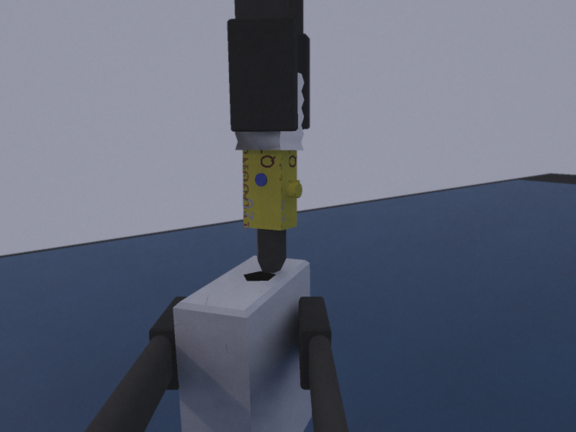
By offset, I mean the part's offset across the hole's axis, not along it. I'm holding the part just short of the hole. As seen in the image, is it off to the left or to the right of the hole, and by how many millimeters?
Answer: To the right, 3 mm
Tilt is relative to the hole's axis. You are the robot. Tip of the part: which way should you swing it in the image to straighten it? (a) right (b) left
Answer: a
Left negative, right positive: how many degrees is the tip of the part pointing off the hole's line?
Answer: -2°
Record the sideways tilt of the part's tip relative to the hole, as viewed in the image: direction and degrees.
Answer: Left, 2°
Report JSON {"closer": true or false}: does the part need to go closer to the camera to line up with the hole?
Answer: {"closer": true}
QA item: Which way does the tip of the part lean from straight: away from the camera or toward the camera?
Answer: The tip leans 4° toward the camera.
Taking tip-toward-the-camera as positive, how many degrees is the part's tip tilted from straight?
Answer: 4 degrees
